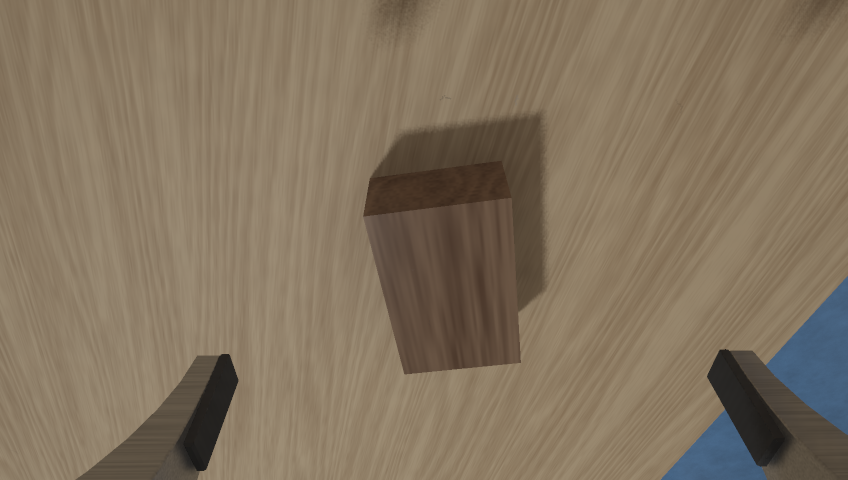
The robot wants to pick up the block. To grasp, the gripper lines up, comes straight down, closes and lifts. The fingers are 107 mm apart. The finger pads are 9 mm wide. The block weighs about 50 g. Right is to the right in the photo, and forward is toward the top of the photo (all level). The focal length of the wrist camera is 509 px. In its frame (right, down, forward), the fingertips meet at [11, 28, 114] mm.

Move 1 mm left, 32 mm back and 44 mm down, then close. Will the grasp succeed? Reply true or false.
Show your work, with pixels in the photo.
Open fingertips: [292, 326] and [615, 323]
Their height above the table: 35 mm
Way in: clear.
Between the pads: nothing. They close 11 mm short of it.
Answer: false
